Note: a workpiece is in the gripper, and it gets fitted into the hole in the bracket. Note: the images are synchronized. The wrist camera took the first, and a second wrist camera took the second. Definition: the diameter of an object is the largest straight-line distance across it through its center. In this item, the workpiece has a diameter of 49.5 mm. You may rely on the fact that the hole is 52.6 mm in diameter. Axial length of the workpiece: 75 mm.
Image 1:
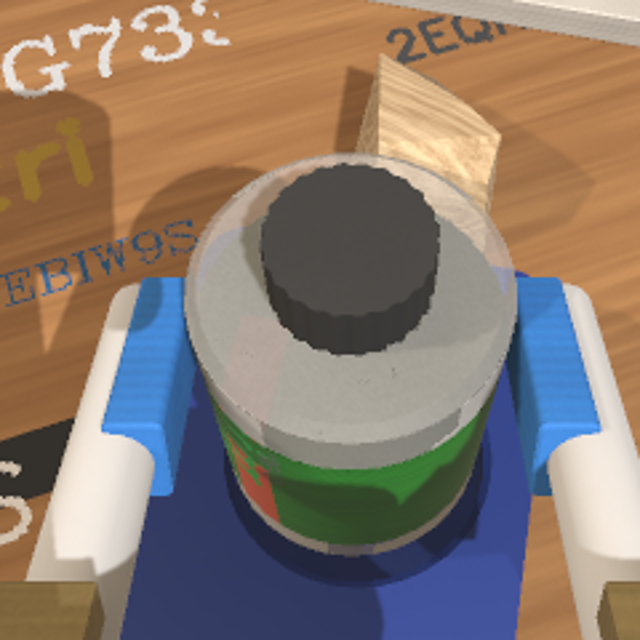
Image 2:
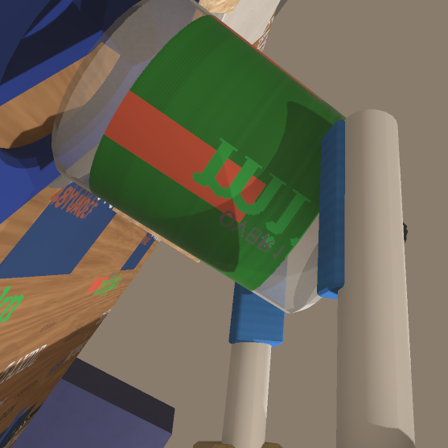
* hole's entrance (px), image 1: (357, 453)
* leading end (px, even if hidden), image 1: (353, 437)
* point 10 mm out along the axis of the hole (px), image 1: (358, 435)
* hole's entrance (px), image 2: (91, 68)
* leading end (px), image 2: (122, 83)
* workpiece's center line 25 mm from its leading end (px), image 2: (216, 148)
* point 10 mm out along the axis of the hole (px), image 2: (131, 95)
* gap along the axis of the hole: 7.3 mm
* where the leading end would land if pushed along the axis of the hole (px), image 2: (93, 63)
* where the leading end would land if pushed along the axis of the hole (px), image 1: (353, 449)
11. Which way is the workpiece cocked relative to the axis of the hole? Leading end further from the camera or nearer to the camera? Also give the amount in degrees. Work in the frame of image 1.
0°
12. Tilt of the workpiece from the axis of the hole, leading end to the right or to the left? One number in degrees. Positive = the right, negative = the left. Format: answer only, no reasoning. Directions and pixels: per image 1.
0
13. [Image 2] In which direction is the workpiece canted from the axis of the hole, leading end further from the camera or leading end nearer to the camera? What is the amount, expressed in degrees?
0°
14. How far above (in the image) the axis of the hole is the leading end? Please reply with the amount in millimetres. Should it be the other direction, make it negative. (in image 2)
1.2
